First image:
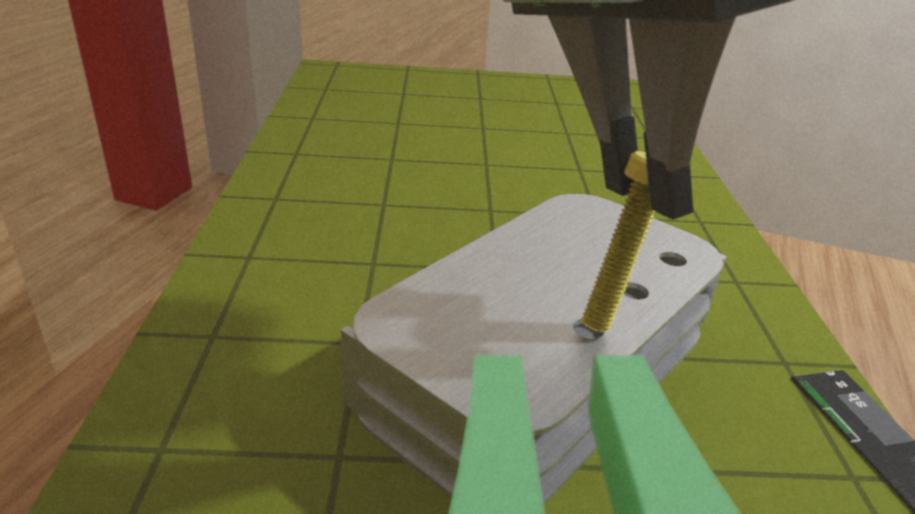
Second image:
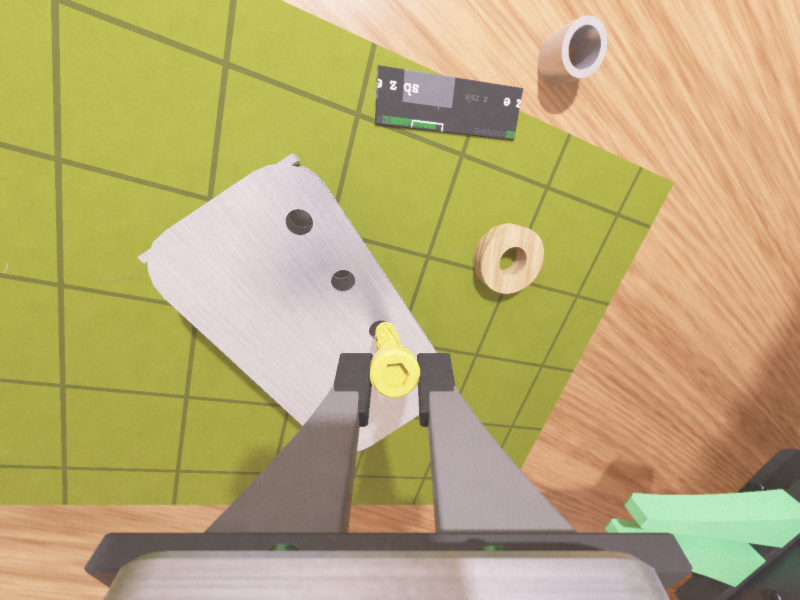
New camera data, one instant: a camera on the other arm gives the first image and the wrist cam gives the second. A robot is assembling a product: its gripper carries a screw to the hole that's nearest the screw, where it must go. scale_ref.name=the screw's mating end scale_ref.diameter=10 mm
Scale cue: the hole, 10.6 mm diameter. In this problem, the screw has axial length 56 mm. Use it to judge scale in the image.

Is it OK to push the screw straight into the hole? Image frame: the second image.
No. Swing the screw's rear end 2° to the right and 16° away from the viewer, pivoting on its tip. Move the screw 2.4 mm to the left. Then push it straight in.
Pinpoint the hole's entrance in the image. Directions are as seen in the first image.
(588, 328)
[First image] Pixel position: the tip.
(595, 324)
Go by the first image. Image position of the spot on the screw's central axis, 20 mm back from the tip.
(616, 269)
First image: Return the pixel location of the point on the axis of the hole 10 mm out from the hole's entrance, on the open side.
(593, 303)
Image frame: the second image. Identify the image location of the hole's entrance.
(379, 330)
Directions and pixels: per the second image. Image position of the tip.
(385, 331)
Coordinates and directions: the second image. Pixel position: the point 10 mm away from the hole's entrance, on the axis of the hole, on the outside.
(383, 340)
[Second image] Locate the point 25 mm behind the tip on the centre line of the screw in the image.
(389, 346)
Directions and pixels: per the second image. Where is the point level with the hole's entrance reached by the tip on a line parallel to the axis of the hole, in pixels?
(384, 328)
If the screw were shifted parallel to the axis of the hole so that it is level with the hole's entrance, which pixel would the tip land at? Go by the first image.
(593, 332)
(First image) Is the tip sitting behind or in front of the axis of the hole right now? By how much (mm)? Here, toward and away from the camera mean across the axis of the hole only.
In front, 1.5 mm
